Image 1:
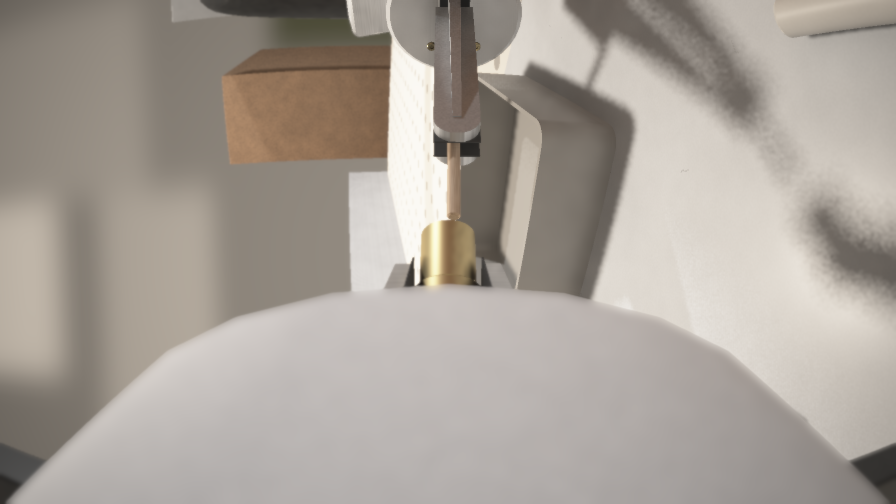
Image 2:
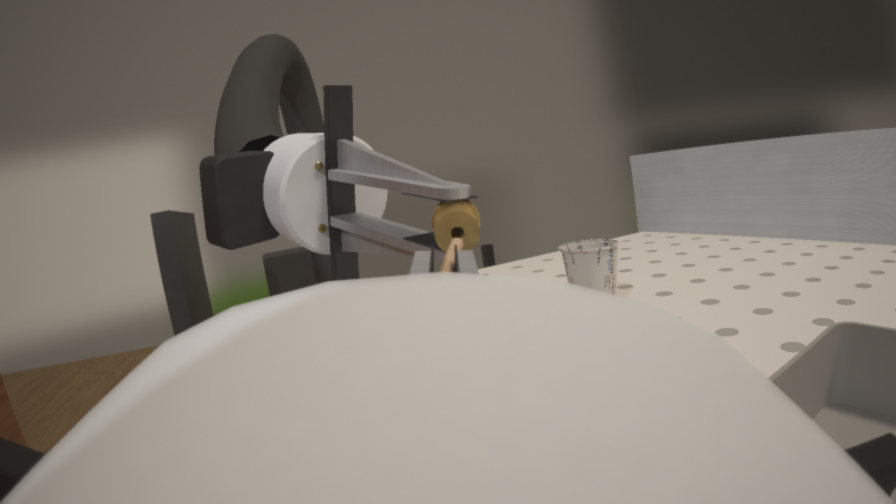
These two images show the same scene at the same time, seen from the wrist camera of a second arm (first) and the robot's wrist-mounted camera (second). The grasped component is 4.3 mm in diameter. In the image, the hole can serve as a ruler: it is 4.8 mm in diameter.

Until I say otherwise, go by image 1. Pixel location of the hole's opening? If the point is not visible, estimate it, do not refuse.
(448, 236)
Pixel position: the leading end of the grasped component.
(453, 217)
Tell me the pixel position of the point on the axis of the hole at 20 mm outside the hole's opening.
(448, 186)
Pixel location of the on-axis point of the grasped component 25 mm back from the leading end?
(453, 154)
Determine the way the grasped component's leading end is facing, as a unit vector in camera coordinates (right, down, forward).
[-0.01, 0.89, -0.46]
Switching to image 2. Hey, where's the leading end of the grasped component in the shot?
(457, 243)
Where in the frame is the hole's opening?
(457, 233)
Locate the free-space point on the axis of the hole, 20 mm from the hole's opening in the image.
(459, 249)
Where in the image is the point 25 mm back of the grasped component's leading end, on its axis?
(448, 267)
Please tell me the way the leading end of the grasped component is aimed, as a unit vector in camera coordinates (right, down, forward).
[0.12, -0.29, 0.95]
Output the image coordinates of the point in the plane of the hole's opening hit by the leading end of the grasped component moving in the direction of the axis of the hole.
(456, 238)
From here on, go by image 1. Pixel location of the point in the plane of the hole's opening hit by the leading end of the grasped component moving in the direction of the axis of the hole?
(453, 236)
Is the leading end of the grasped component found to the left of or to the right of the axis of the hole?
right
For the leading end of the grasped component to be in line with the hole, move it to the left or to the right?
left
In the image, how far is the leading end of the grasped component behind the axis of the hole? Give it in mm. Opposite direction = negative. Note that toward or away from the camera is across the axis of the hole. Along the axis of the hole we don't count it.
-0.3
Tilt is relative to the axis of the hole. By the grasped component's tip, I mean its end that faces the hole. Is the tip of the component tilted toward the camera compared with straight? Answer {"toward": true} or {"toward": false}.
{"toward": false}
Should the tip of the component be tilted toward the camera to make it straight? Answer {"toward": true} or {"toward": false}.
{"toward": true}
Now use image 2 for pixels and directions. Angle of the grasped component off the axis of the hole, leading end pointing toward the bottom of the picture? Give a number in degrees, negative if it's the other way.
-0.6
